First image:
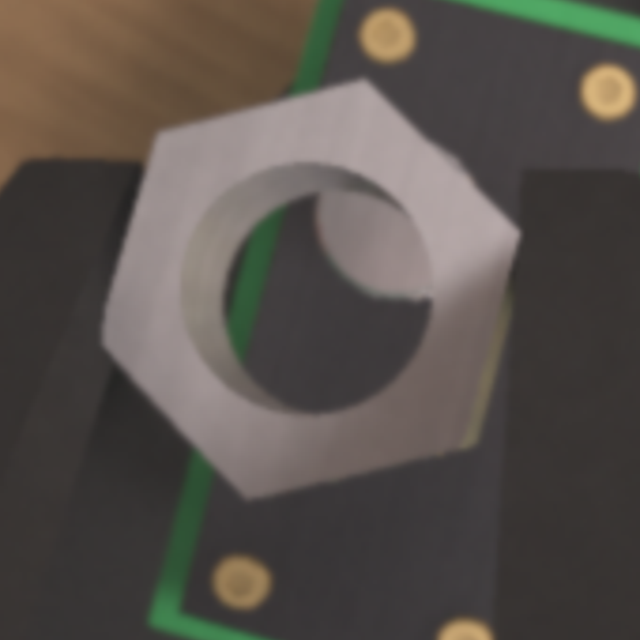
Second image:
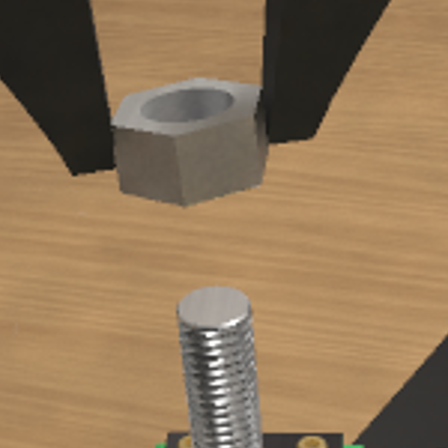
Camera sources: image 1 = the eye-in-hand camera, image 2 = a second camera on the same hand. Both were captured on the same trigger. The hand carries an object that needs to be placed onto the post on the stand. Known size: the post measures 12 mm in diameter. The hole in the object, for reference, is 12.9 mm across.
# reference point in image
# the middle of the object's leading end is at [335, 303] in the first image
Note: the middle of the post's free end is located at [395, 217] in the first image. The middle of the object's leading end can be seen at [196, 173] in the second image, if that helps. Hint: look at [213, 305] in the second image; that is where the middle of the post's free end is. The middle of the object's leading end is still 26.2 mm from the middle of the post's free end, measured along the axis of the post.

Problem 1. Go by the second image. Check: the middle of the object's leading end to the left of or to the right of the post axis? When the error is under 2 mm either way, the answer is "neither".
neither
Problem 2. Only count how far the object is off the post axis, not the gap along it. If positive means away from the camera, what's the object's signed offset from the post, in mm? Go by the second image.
-6.1 mm
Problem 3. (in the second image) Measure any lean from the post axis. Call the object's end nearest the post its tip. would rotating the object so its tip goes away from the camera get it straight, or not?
yes
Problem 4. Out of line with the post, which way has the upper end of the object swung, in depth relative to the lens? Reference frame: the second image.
Away from the lens
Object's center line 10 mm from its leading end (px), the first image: [305, 288]
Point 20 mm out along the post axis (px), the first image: [365, 202]
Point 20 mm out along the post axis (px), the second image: [201, 191]
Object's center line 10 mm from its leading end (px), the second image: [187, 106]
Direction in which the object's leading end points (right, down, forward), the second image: [0.12, 0.85, 0.51]
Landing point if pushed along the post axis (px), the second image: [212, 328]
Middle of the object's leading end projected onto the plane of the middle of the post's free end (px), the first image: [381, 300]
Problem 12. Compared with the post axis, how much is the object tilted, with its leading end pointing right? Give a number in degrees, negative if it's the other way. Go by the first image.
1
